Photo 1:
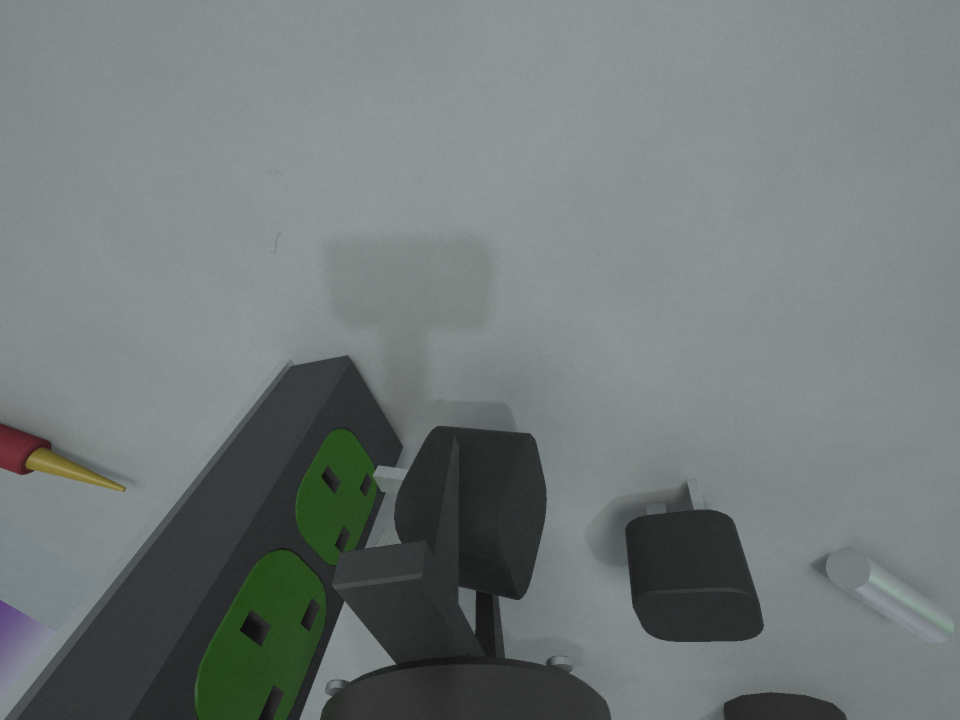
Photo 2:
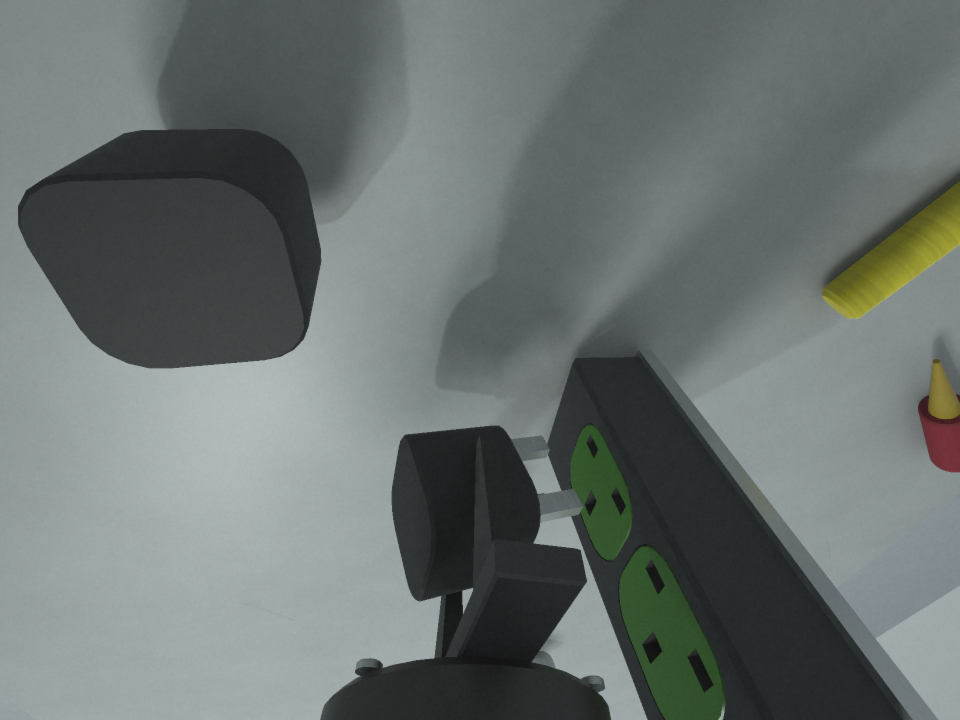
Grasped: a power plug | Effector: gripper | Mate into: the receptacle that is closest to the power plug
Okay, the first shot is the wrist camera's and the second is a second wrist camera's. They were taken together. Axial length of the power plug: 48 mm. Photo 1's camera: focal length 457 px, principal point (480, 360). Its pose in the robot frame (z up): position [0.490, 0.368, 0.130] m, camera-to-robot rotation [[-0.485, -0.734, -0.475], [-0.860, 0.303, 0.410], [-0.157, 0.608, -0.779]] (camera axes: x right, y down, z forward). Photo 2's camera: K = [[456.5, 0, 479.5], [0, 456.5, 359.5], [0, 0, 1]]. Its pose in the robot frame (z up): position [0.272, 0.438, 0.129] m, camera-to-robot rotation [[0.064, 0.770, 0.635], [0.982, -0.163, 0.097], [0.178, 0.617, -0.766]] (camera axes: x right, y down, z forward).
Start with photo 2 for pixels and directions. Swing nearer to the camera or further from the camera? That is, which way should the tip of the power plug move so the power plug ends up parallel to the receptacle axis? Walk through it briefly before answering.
Tip at (551, 491)
30 mm back along its center line: (466, 506)
If it were straight, that would be at (461, 498)
The difference has a component of 2.9 px nearer to the camera
At about 0.54 px/mm, that's 2.9 / 0.54 = 5.4 mm
Its tail end leans asin(5.4 / 30) = 10° that way, so its tip points further from the camera
=> Nearer
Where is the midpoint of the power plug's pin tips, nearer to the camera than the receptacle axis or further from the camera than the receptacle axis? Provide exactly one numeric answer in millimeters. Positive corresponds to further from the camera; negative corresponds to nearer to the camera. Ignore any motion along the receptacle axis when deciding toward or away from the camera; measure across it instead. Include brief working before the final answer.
Photo 2: tip at (551, 491), receptacle at (596, 489)
Photo 1: tip at (386, 493), receptacle at (342, 493)
Let g be the gap along the axis, d the offset away from photo 2's camera, and s the offset downward in photo 2
s ≈ -0.8 mm
In photo 2 it looks 14.4 mm out along the axis: 0.9 g + 0.43 d = 14.4
In photo 1 it looks 0.9 mm across the axis (down is positive): -0.96 d + 0.28 s = 0.9
Solving: g = 16.6 mm, d = -1.2 mm
=> -1.2
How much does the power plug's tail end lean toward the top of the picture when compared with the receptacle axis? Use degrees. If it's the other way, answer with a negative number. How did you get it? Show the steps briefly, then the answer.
Tip at (551, 491)
30 mm back along its center line: (466, 506)
If it were straight, that would be at (461, 498)
The difference has a component of 8.0 px toward the bottom of the picture
At about 3.39 px/mm, that's 8.0 / 3.39 = 2.4 mm
Its tail end leans asin(2.4 / 30) = 5° that way, so its tip points toward the top of the picture
=> -5
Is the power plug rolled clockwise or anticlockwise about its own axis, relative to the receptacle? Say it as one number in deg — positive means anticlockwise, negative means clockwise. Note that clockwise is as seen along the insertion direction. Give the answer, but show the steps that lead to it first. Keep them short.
Across its tip, its midline runs from (533, 458) to (571, 528)
Matched to the receptacle, that would run from (533, 458) to (571, 528)
So it's rolled about 0°
=> 0
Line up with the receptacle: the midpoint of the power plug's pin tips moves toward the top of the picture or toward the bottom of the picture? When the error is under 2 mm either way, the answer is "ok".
ok
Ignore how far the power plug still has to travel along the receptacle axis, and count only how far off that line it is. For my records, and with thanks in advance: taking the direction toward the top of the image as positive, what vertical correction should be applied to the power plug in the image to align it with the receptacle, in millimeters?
-0.8 mm
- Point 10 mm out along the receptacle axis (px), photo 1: (367, 491)
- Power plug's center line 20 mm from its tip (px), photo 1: (441, 501)
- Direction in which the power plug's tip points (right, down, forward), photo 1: [-0.92, -0.02, 0.38]
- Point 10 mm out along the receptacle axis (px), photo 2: (568, 492)
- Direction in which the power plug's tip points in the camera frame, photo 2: [0.92, -0.04, 0.40]
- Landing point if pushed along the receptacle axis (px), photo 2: (597, 487)
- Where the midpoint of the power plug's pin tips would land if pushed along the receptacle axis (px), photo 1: (344, 496)
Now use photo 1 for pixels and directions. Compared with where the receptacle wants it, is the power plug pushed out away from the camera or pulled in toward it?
Pushed out
